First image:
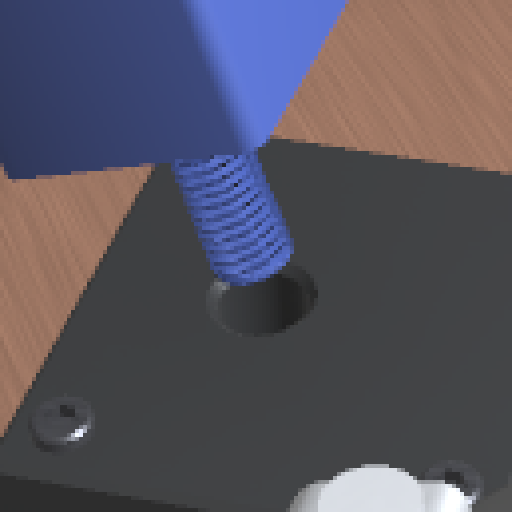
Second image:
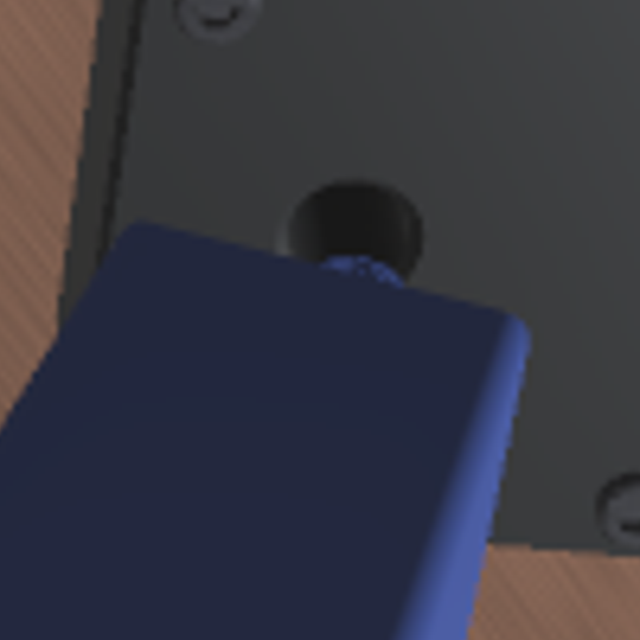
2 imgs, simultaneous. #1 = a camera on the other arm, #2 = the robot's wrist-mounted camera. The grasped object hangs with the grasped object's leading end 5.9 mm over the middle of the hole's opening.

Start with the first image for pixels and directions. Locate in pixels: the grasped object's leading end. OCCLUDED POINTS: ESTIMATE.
[254, 261]
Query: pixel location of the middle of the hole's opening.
[262, 297]
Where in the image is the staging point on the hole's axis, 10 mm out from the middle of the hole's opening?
[256, 220]
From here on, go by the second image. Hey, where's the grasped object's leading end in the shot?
[356, 303]
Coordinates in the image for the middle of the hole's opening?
[349, 241]
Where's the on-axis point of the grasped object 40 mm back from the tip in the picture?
[220, 607]
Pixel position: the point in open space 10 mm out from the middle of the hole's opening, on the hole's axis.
[363, 319]
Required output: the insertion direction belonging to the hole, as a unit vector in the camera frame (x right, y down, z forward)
[-0.02, -0.44, 0.90]
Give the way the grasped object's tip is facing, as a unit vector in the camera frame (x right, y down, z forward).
[0.28, -0.33, 0.90]
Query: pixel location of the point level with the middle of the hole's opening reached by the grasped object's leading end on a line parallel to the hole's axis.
[347, 257]
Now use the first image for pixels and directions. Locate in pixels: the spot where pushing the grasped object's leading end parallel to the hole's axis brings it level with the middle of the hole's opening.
[258, 307]
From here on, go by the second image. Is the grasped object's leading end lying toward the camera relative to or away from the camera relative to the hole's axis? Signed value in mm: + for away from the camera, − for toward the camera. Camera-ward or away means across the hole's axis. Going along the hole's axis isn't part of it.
1.3
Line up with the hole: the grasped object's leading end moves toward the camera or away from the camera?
Toward
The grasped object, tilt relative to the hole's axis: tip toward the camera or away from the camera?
Away
